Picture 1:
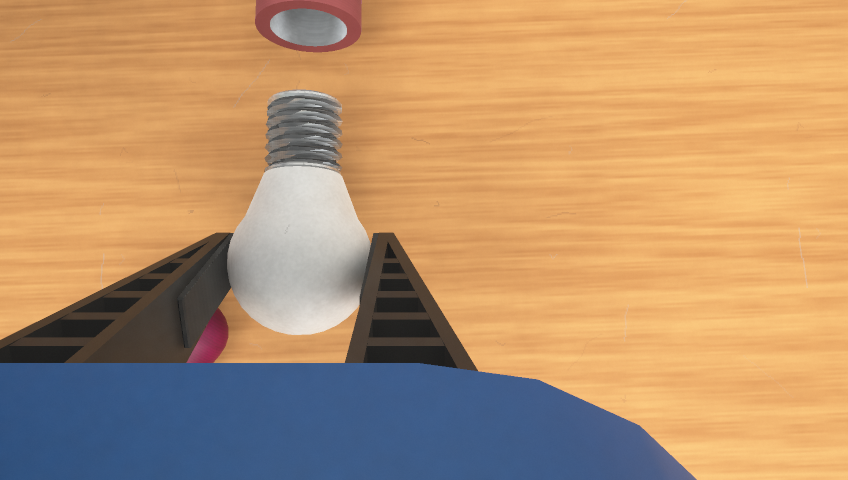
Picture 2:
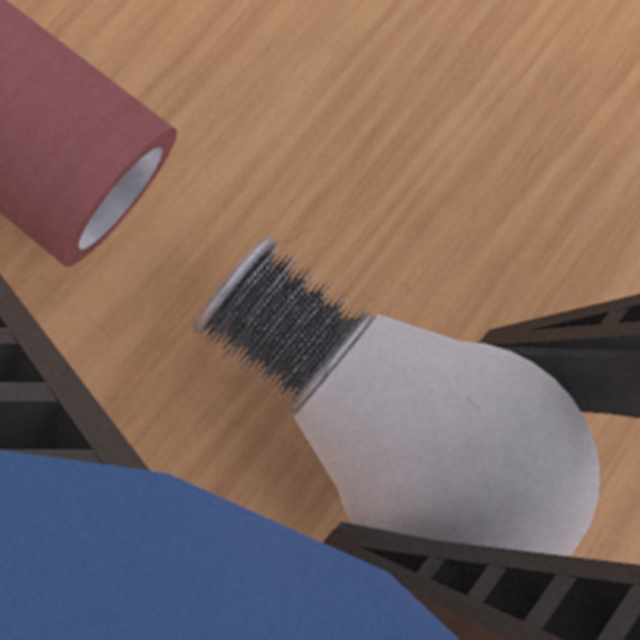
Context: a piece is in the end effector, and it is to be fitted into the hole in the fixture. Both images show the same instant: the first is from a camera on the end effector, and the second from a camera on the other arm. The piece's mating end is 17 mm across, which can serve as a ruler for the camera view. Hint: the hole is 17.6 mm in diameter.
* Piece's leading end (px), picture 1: (305, 102)
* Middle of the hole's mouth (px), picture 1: (308, 28)
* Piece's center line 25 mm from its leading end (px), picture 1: (302, 212)
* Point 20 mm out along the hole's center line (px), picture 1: (306, 111)
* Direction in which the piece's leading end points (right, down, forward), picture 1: [-0.01, -0.99, 0.16]
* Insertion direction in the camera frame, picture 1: [0.00, -0.99, 0.17]
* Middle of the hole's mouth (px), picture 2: (120, 198)
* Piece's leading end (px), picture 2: (229, 282)
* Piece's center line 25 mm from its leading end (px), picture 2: (387, 406)
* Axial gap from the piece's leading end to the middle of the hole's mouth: 18.4 mm
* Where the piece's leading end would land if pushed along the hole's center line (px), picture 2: (121, 196)
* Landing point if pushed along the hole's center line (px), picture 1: (307, 26)
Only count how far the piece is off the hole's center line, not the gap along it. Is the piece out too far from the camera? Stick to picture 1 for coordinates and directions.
No
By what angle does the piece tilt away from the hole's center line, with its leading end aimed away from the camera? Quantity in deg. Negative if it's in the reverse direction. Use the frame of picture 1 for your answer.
-1
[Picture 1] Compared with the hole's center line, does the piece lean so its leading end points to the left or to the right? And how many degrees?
1° left
